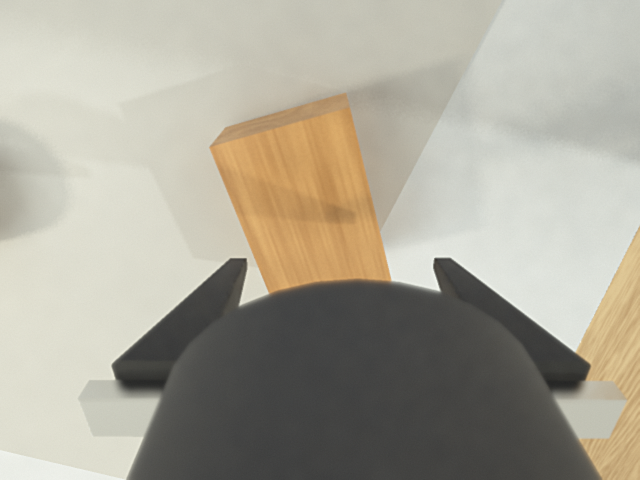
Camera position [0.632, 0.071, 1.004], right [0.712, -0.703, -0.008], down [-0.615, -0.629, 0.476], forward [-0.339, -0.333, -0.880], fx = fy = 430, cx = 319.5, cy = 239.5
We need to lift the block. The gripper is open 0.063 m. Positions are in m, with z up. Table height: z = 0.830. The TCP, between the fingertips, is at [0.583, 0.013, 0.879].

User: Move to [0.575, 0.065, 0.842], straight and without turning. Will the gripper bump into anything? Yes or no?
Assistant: Yes

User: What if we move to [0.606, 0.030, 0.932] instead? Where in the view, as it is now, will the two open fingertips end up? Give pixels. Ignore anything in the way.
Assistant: [215, 280] and [530, 280]

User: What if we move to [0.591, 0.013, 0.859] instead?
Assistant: [269, 222] and [437, 221]

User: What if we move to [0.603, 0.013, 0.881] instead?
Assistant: [287, 227] and [484, 227]

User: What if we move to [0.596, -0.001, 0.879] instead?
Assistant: [302, 265] and [488, 265]

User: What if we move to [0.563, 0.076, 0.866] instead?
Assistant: [69, 162] and [258, 161]

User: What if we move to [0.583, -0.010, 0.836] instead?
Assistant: [302, 244] and [444, 243]
